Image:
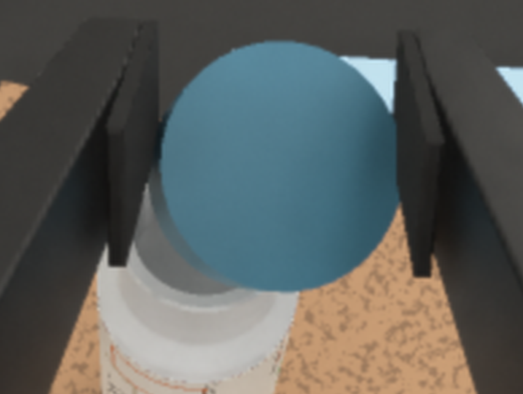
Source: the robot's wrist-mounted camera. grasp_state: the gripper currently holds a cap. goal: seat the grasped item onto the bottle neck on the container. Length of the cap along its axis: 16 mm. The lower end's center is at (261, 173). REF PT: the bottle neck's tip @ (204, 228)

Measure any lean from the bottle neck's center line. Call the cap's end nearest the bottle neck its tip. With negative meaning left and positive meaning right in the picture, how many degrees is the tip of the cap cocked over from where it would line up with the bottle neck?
-10°
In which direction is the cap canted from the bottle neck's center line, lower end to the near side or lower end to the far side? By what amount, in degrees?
far side, 25°
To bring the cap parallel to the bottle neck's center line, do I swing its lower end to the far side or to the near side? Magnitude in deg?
near side, 25°
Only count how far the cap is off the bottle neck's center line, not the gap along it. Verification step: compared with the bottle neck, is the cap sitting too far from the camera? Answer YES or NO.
YES
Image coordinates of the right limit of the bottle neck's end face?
(287, 240)
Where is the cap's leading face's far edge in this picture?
(285, 64)
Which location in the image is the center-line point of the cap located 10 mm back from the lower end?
(276, 167)
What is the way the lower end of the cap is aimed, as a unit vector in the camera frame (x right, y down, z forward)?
[-0.23, 0.20, 0.95]
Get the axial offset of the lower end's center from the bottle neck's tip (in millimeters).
17 mm
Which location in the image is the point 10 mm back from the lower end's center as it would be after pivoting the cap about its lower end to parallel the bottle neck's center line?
(267, 136)
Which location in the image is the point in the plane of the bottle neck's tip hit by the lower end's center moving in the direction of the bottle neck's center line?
(251, 228)
